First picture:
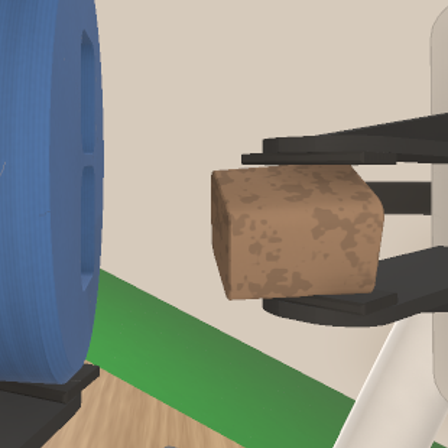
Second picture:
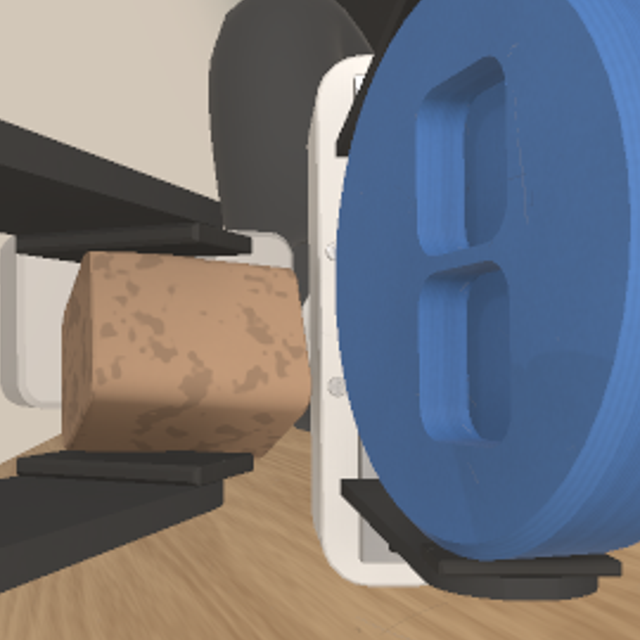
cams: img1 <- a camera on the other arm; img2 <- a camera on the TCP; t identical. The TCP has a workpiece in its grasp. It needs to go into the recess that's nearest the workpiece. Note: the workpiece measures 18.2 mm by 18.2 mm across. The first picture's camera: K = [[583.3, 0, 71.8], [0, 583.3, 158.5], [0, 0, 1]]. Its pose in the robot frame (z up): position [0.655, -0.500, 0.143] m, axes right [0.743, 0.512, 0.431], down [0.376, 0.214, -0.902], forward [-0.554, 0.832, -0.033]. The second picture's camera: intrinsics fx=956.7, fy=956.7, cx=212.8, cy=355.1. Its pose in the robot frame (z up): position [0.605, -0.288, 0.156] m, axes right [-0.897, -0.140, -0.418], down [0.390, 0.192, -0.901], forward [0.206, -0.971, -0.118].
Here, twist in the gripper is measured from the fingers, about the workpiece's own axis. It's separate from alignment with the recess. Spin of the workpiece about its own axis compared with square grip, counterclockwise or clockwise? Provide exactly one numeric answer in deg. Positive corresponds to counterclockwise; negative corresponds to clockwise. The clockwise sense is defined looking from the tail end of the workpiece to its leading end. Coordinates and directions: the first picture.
+28
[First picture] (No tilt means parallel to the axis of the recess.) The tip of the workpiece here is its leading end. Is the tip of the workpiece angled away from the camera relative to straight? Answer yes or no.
no
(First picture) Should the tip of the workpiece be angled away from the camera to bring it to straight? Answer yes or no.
yes
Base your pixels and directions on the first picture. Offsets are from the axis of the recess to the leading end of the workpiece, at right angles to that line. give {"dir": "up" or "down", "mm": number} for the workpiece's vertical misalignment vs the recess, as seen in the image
{"dir": "down", "mm": 1.2}
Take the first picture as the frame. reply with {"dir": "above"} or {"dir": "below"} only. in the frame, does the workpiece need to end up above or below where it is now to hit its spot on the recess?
{"dir": "above"}
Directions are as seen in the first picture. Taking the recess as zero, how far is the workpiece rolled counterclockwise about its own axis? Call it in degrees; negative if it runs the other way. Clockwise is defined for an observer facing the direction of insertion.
+26
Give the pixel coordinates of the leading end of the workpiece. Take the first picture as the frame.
[219, 233]
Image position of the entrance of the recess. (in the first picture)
[88, 224]
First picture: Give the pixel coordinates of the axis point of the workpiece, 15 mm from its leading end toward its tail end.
[306, 227]
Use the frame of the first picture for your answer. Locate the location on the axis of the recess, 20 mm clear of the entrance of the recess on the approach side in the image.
[198, 226]
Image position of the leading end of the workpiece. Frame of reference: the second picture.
[275, 365]
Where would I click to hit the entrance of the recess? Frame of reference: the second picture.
[460, 355]
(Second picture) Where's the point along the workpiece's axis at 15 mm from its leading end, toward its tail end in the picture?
[151, 356]
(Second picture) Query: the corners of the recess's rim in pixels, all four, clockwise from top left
[417, 276], [508, 255], [511, 450], [420, 439]
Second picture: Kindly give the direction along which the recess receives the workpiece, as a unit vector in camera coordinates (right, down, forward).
[0.97, 0.00, 0.26]
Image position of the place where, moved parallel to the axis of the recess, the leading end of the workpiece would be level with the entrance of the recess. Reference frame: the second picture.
[455, 364]
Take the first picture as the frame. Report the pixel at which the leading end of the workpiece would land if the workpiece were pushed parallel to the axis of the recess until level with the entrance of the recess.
[87, 231]
